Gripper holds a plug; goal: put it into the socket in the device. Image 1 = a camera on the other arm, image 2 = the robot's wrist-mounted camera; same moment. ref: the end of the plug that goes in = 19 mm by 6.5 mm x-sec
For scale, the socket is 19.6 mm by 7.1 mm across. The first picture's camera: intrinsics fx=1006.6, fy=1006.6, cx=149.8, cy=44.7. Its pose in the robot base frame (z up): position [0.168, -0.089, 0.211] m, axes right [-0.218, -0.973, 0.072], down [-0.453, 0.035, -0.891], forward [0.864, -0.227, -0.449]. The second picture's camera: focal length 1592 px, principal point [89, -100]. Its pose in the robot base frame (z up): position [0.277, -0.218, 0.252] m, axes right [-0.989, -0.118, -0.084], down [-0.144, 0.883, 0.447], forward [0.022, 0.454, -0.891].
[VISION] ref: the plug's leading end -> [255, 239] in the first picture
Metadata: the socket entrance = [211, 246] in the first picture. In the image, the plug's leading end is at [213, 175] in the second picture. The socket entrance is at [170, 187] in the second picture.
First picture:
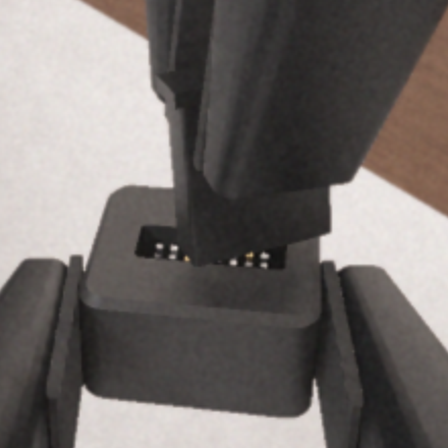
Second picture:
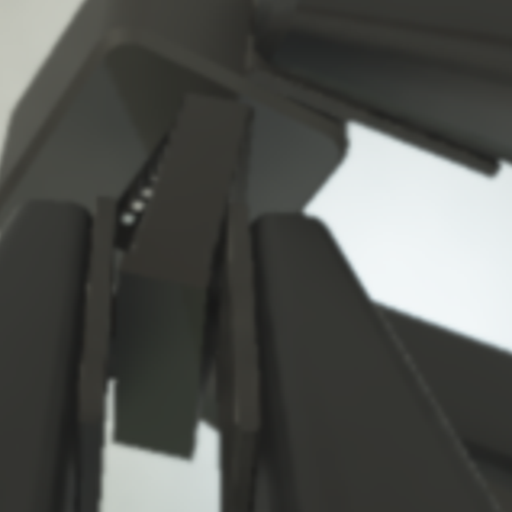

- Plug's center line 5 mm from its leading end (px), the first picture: [253, 204]
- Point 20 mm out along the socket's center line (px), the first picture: [214, 115]
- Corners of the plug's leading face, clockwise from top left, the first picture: [176, 244], [311, 212], [334, 234], [193, 269]
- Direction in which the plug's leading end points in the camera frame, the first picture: [0.08, 0.94, 0.33]
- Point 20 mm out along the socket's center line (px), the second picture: [154, 344]
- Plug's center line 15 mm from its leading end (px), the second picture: [179, 293]
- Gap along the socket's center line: 3 mm
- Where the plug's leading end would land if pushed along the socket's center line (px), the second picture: [214, 155]
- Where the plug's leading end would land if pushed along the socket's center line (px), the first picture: [254, 258]
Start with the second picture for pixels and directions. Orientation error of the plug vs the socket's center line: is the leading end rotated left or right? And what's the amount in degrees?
9° right
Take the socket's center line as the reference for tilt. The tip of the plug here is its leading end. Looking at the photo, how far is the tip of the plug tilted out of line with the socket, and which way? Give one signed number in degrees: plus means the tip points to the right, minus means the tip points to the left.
9°
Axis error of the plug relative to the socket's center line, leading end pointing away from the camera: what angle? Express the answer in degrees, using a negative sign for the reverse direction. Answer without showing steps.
-2
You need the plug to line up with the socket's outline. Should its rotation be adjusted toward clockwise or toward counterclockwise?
It should be adjusted toward clockwise.
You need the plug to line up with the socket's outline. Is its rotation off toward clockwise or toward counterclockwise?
It's off toward counterclockwise.
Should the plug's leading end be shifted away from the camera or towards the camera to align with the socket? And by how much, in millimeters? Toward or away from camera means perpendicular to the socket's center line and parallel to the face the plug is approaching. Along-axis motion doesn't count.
4 mm away
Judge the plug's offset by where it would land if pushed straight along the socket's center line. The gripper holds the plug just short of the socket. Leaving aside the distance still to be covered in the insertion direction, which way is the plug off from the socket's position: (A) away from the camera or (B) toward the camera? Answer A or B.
B
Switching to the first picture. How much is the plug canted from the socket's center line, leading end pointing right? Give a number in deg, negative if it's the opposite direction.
5
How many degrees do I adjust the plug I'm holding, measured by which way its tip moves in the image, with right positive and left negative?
-5°
